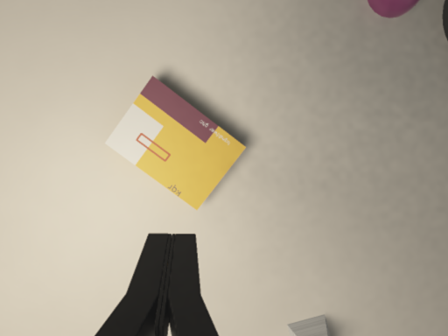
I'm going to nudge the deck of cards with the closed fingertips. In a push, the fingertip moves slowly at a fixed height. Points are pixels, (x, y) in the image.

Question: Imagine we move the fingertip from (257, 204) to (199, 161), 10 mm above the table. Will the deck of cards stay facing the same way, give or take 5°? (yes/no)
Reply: yes
